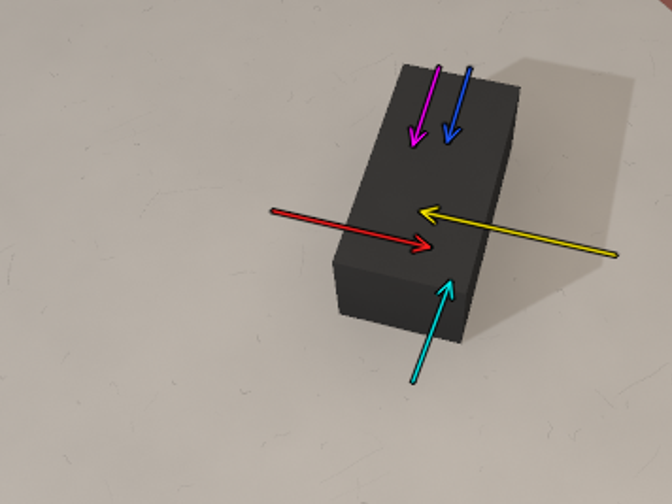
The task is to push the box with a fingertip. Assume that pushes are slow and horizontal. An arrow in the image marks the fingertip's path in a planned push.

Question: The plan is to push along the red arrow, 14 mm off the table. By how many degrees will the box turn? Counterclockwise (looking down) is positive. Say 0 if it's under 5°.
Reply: 33
